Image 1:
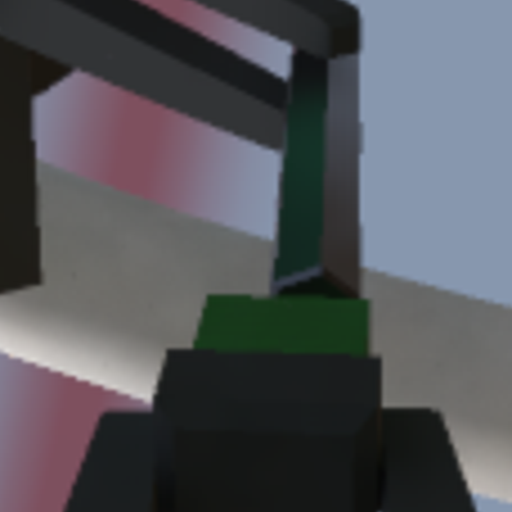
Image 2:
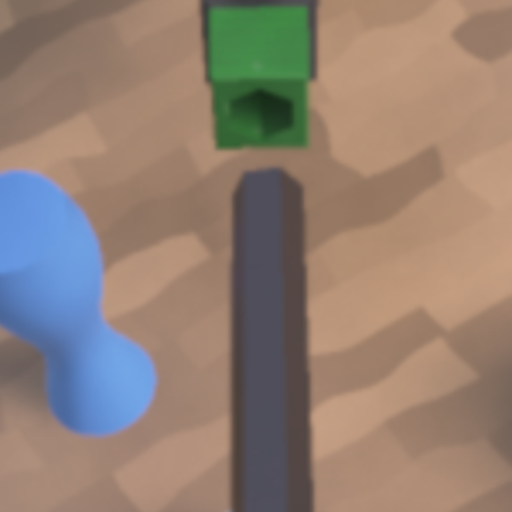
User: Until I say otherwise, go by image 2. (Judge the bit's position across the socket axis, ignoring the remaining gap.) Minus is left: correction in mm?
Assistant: -0.8 mm
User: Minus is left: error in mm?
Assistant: 0.8 mm
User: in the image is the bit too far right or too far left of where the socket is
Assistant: too far right
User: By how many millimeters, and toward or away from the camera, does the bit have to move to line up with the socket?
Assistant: 1.2 mm toward the camera.
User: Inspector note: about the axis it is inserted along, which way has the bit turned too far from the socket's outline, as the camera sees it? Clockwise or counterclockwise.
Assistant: clockwise
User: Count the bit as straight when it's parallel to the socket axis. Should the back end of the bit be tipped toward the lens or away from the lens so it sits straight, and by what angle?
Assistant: Away from the lens, 3.1°
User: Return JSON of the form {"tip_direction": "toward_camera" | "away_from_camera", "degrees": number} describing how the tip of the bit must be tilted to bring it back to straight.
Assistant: {"tip_direction": "toward_camera", "degrees": 3.1}
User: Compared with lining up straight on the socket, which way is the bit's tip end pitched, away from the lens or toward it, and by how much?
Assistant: Away from the lens, 3.1°
